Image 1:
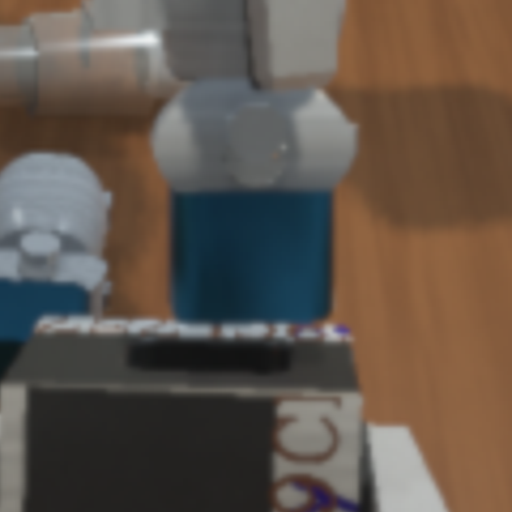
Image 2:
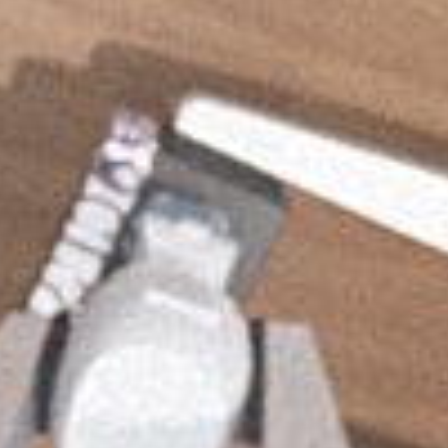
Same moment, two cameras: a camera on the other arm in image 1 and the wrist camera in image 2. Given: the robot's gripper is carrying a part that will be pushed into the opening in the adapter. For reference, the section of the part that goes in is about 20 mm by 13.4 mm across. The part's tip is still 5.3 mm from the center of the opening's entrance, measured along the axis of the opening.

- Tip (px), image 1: (250, 313)
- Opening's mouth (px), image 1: (209, 354)
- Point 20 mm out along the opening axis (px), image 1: (214, 195)
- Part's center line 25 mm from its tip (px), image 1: (250, 113)
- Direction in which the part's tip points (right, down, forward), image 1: [0.00, 1.00, 0.03]
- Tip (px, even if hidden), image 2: (169, 263)
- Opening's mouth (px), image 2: (155, 282)
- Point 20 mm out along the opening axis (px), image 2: (154, 329)
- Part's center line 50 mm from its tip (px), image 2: (147, 407)
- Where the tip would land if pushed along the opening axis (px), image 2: (169, 252)
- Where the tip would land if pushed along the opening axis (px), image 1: (249, 355)
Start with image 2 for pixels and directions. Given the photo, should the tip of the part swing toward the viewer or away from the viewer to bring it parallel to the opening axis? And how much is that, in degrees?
Away, 1 degree
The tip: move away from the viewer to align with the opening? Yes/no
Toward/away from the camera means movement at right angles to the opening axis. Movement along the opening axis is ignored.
Yes
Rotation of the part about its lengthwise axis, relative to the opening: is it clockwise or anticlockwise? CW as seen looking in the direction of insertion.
Anticlockwise
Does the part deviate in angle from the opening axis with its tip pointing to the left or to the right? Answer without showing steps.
Right
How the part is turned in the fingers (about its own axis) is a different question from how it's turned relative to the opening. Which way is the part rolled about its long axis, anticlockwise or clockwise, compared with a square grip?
Clockwise
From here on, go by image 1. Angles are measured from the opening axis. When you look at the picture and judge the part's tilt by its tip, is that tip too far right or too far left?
The tip is too far right.
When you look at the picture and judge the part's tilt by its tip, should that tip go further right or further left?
The tip should go further left.
